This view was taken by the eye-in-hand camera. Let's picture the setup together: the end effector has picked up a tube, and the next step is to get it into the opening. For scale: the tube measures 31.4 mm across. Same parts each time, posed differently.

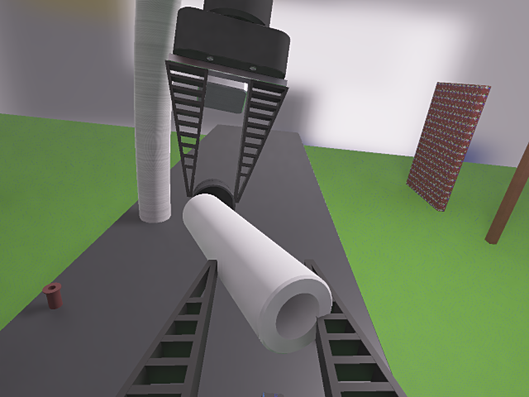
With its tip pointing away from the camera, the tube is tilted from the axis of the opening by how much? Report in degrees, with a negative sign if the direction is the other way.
+1

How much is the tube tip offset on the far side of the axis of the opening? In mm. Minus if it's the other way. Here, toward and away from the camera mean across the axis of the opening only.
+2.4

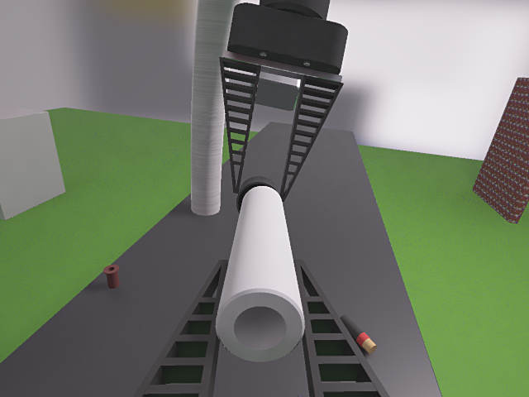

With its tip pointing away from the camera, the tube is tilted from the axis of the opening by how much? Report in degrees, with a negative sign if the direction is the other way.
-2

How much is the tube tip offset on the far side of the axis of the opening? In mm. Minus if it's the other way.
+0.4
